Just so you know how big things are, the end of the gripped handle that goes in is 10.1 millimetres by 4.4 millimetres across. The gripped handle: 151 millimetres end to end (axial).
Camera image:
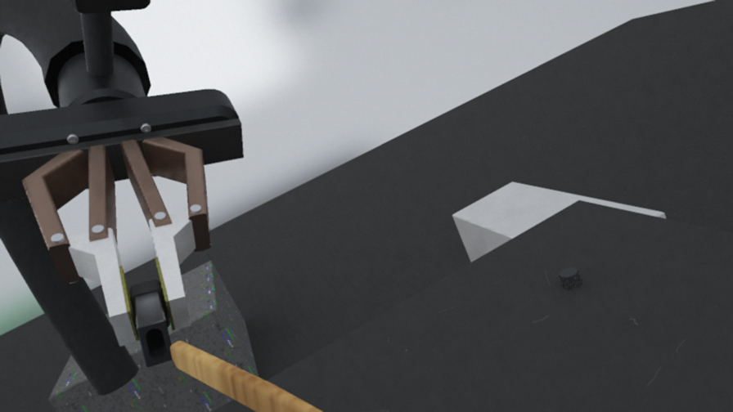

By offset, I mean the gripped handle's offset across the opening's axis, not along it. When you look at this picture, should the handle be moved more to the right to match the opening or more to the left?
left
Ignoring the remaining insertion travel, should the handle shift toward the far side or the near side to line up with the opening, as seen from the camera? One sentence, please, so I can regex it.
It should shift toward the near side.
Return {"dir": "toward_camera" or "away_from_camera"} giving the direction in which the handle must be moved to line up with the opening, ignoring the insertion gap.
{"dir": "toward_camera"}
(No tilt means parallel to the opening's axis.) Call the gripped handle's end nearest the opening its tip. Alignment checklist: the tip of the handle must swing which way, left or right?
right
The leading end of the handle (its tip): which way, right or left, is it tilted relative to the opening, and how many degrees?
Left, 22°
